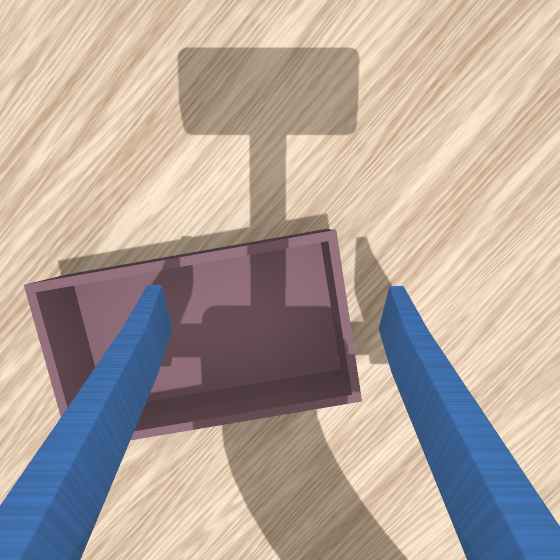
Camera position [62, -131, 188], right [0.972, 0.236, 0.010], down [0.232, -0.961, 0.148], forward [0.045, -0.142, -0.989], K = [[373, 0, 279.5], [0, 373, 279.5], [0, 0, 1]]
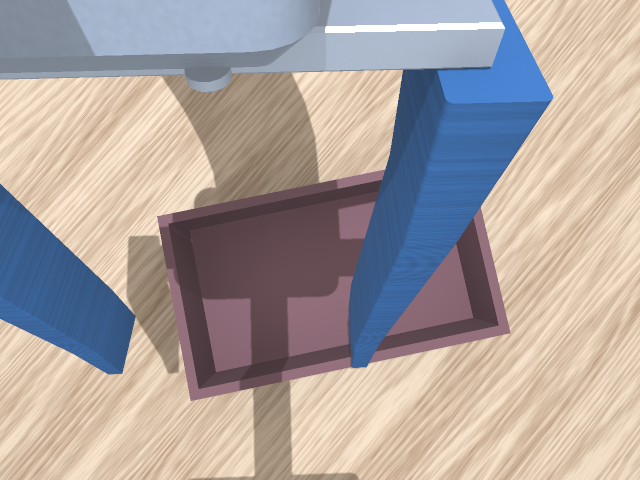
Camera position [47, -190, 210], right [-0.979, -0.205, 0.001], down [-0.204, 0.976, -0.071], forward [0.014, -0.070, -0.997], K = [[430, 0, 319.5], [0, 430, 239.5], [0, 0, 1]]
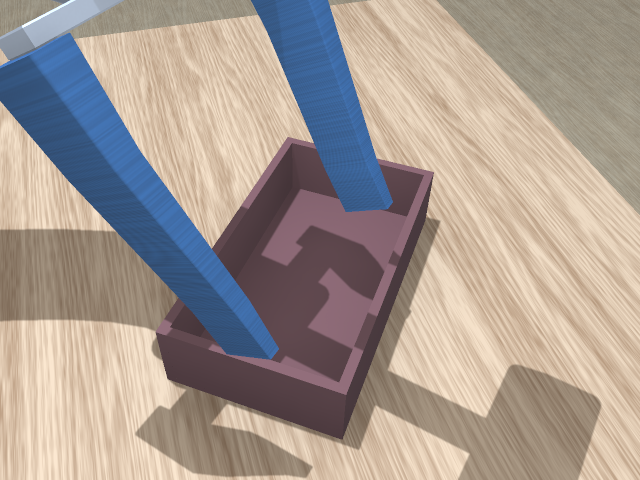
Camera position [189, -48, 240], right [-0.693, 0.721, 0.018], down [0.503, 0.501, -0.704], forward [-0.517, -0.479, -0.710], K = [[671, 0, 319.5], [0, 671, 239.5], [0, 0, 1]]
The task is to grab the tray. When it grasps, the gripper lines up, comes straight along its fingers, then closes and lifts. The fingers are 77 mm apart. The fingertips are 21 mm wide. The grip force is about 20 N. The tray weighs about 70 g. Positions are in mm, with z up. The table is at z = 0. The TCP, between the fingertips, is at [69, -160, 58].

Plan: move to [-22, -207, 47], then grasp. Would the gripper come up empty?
Yes
